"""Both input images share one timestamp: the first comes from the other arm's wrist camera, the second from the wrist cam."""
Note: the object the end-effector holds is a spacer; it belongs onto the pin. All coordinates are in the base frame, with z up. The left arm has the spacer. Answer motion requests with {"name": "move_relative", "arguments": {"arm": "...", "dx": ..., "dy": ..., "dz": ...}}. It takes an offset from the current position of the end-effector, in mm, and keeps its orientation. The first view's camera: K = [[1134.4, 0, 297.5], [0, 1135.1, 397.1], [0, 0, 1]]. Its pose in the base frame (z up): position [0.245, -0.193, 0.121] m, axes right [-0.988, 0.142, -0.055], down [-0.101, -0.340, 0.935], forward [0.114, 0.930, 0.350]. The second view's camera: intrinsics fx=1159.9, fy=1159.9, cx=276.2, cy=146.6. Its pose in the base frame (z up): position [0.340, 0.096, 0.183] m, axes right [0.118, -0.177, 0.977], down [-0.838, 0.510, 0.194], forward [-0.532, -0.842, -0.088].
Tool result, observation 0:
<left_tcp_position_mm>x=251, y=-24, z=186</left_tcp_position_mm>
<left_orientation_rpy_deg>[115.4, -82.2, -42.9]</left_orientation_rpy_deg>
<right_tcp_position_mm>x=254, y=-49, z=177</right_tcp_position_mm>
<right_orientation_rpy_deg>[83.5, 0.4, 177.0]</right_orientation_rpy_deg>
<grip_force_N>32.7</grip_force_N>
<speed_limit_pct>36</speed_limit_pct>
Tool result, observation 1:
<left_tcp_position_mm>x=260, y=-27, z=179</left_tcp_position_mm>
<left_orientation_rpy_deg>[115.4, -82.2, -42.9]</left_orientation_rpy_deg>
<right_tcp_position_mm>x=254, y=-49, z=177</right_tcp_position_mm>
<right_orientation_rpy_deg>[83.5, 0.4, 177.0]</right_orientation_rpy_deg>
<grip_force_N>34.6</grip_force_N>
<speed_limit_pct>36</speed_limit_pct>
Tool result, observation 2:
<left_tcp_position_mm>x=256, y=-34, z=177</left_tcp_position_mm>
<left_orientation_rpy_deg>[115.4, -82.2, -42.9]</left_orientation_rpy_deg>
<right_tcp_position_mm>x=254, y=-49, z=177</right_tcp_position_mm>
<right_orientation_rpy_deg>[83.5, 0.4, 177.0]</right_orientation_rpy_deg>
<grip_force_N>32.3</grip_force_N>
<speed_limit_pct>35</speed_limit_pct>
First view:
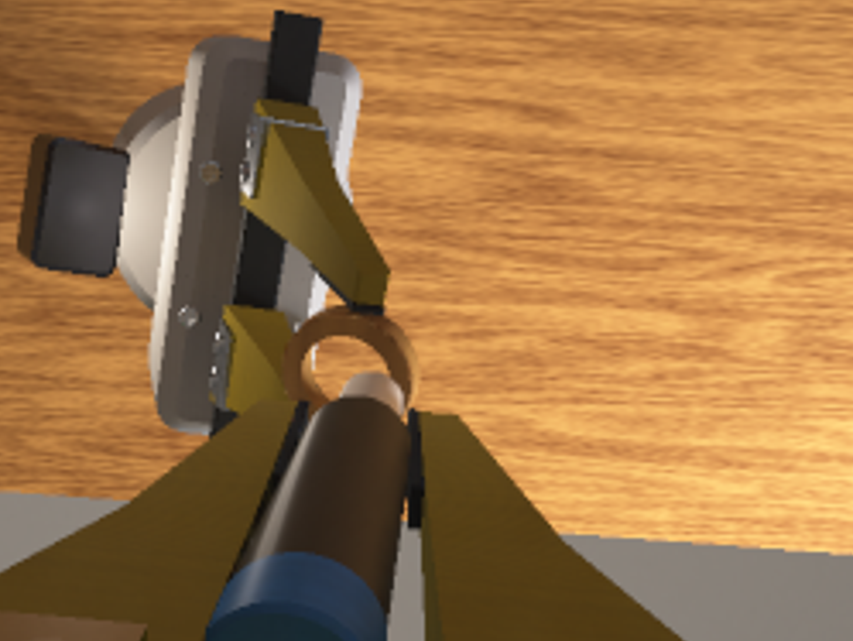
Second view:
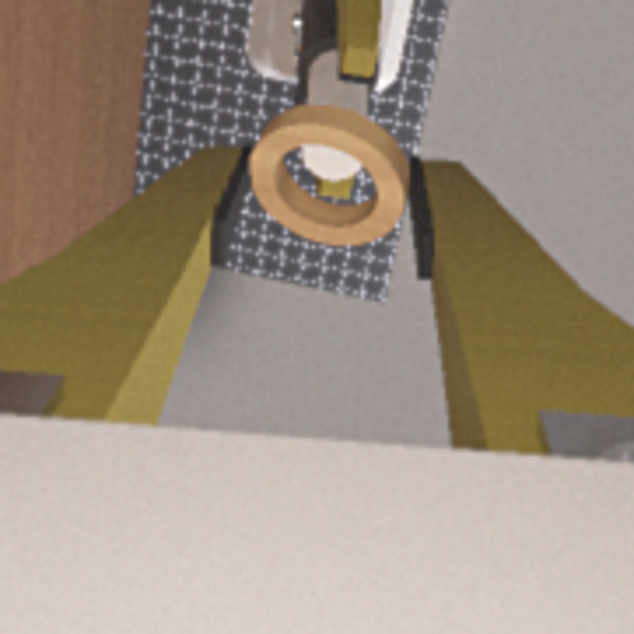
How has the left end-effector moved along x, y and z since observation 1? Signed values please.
x=-4, y=-7, z=-2
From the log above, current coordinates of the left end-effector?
x=256, y=-34, z=177
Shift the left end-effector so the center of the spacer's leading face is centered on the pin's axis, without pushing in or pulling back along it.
{"name": "move_relative", "arguments": {"arm": "left", "dx": -5, "dy": 0, "dz": 0}}
